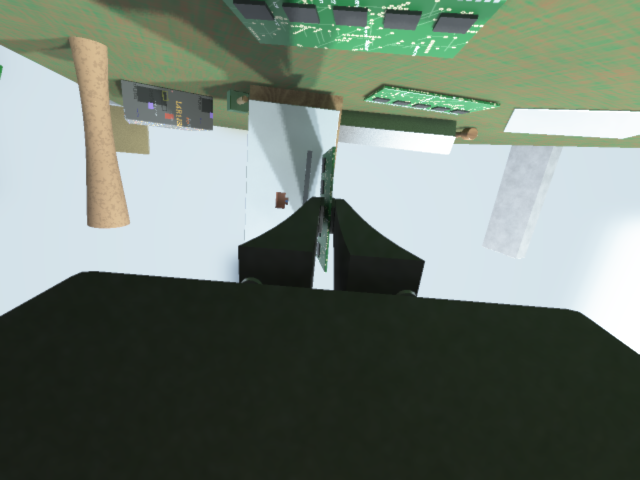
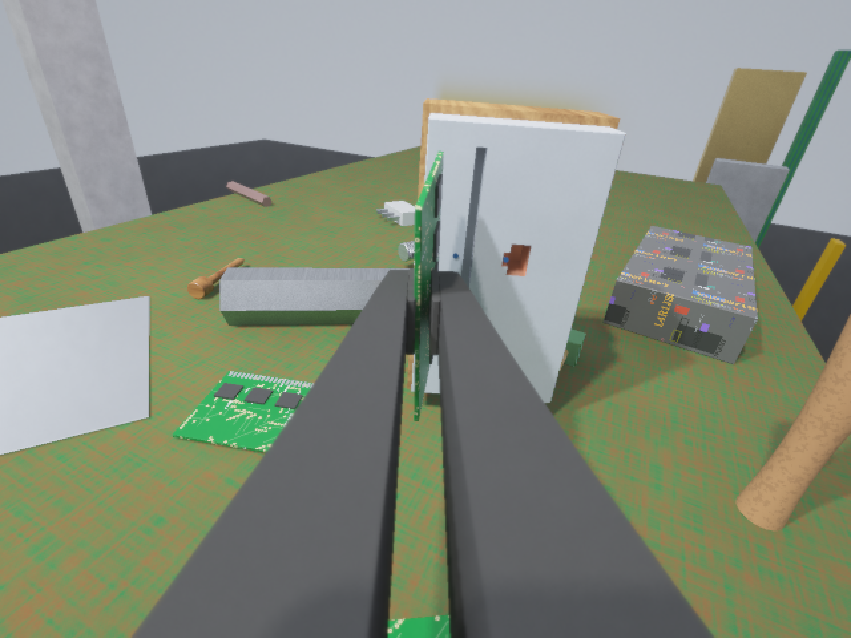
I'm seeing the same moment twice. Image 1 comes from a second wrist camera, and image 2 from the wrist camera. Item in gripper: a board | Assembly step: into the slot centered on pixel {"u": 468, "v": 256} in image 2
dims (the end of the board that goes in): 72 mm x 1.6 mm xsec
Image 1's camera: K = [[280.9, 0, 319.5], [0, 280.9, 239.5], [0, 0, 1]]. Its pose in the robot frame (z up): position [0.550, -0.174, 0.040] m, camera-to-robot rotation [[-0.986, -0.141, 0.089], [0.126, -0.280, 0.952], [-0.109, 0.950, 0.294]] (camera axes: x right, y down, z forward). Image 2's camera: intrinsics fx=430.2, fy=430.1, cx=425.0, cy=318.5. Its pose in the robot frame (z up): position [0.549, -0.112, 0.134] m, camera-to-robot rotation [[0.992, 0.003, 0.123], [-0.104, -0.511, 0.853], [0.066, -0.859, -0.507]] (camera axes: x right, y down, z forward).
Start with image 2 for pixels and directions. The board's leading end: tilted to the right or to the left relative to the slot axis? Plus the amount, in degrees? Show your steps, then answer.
Leading end at (437, 258)
30 mm back along its center line: (423, 308)
If it were straight, that would be at (434, 298)
The difference has a component of 10.9 px to the left
At about 3.46 px/mm, that's 10.9 / 3.46 = 3.2 mm
Its back end leans asin(3.2 / 30) = 6° that way, so its leading end points to the right
Answer: Right, 6°
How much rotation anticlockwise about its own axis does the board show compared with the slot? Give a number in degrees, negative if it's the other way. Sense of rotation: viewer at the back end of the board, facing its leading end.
2
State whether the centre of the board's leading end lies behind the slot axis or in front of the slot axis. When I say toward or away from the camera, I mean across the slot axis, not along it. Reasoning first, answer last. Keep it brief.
Leading end at (437, 258), slot at (468, 256)
Gap along the axis ≈ 5.7 mm
Pushed straight in, it lands at (437, 251)
Its miss has a component of 5.3 px toward the viewer
Scale that way ≈ 2.62 px/mm
Offset = 5.3 / 2.62 = 2.0 mm
Answer: In front
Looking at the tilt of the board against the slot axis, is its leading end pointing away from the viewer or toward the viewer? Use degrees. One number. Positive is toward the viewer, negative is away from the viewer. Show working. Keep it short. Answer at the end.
Leading end at (437, 258)
30 mm back along its center line: (423, 308)
If it were straight, that would be at (434, 298)
The difference has a component of 10.9 px away from the viewer
At about 3.05 px/mm, that's 10.9 / 3.05 = 3.6 mm
Its back end leans asin(3.6 / 30) = 7° that way, so its leading end points toward the viewer
Answer: 7
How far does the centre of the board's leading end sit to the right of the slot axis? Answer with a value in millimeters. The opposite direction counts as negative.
-11.0
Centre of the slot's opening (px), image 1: (305, 203)
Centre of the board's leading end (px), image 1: (320, 207)
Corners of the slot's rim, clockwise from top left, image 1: (307, 150), (312, 150), (302, 250), (298, 249)
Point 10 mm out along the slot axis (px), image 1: (304, 205)
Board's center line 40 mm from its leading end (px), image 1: (329, 211)
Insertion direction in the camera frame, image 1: [-0.03, -0.30, 0.95]
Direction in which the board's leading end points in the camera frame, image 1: [-0.13, -0.18, 0.97]
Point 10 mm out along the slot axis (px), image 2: (469, 267)
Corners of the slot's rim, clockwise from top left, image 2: (476, 146), (487, 147), (461, 342), (453, 341)
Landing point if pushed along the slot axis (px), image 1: (319, 205)
